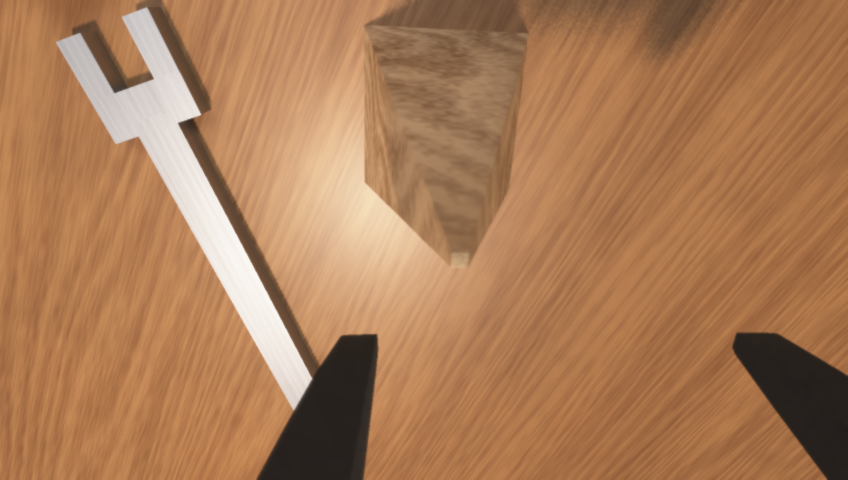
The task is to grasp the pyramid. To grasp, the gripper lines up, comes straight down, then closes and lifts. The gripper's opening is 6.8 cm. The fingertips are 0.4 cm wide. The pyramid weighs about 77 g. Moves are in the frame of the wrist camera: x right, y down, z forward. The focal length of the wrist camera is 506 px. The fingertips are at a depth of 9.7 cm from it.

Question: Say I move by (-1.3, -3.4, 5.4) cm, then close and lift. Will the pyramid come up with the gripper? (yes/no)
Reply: yes
